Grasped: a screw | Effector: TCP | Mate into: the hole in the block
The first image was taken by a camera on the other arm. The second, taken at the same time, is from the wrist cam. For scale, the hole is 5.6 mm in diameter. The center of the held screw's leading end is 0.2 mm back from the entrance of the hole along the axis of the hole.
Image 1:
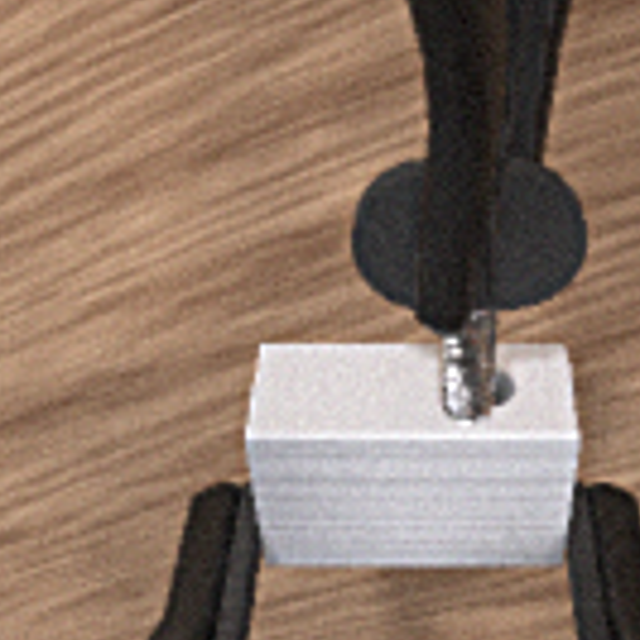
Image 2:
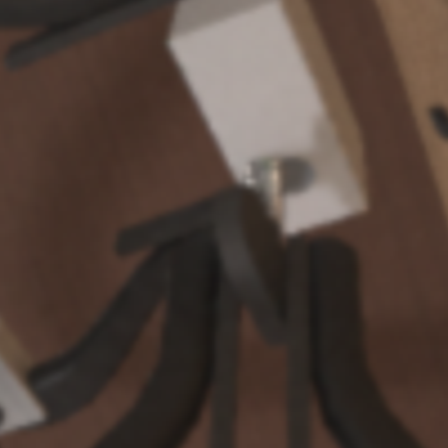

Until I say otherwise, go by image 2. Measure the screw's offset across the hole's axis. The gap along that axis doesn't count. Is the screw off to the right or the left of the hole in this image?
The left
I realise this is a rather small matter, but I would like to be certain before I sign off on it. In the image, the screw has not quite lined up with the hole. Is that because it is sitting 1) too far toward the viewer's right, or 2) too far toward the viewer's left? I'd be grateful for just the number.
2
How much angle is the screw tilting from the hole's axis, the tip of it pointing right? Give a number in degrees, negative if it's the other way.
0
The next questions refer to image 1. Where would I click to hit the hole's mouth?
x=486, y=387
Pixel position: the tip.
x=467, y=406
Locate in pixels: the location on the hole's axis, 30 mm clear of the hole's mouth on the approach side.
x=500, y=98
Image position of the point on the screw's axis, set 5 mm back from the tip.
x=468, y=364
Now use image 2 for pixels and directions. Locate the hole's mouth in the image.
x=292, y=176
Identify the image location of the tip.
x=264, y=172
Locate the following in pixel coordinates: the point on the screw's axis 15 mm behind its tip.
x=262, y=245
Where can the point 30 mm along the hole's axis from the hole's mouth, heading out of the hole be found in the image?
x=291, y=345
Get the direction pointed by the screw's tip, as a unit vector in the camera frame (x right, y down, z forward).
[0.02, -0.58, 0.82]
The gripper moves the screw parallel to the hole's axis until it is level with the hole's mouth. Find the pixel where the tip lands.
x=264, y=171
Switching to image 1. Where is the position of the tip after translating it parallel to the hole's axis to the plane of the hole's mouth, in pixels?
x=467, y=408
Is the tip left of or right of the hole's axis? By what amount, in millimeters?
1.7 mm left
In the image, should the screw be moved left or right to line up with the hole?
Right
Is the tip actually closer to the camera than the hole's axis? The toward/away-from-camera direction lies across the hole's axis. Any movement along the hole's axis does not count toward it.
Yes
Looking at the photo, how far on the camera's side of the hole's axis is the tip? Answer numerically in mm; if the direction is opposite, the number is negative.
3.1
